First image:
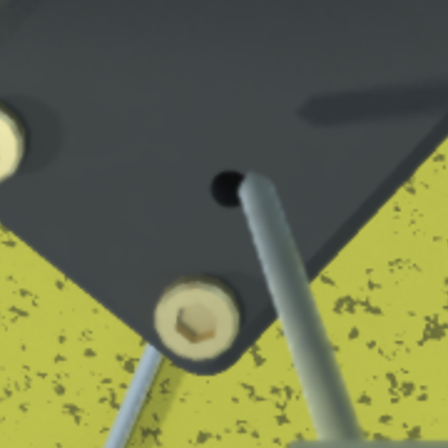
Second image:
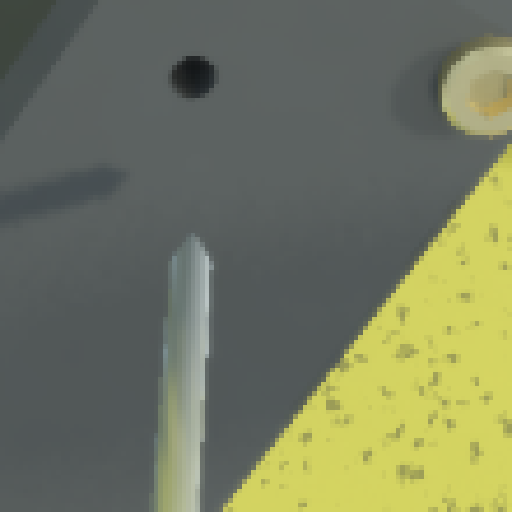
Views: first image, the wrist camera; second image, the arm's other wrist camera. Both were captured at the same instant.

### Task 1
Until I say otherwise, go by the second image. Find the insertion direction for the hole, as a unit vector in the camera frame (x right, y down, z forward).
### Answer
[-0.07, -0.49, 0.87]
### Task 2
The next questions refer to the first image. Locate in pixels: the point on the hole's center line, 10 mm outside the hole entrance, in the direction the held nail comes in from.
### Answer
(221, 233)
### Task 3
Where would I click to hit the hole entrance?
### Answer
(230, 189)
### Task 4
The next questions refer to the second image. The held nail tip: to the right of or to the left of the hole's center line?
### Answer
Left
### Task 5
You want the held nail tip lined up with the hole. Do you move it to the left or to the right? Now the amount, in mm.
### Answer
3 mm right
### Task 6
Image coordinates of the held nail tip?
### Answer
(192, 236)
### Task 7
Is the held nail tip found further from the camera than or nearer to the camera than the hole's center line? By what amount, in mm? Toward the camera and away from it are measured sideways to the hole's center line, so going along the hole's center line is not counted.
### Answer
5 mm further
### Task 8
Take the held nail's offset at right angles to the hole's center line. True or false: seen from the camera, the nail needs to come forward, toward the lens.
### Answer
True
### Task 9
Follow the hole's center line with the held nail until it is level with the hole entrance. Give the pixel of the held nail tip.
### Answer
(166, 155)
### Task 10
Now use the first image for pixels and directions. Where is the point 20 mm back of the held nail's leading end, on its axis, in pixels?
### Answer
(286, 278)
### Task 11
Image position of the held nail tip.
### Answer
(250, 173)
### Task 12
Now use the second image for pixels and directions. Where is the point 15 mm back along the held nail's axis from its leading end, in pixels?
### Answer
(184, 354)
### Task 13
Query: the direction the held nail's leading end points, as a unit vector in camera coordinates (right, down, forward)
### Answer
[0.11, -0.49, 0.86]
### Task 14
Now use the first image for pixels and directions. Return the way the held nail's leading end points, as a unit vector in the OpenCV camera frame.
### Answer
[-0.10, -0.31, 0.95]
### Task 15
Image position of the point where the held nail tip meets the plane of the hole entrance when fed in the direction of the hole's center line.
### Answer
(260, 124)
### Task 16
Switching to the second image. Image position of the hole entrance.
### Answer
(193, 77)
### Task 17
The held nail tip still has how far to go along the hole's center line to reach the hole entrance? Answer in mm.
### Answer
12 mm
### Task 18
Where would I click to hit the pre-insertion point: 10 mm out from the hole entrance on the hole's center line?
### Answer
(216, 143)
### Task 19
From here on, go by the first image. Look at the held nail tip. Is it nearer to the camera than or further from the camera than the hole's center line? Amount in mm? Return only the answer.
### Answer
6 mm nearer
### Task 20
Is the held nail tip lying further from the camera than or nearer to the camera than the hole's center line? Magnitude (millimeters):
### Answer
6 mm nearer
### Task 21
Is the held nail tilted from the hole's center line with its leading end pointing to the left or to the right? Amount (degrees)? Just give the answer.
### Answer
10.5° left
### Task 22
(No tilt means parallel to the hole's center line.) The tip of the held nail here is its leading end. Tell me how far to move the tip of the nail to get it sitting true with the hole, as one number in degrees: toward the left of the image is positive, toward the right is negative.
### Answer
-10.5°
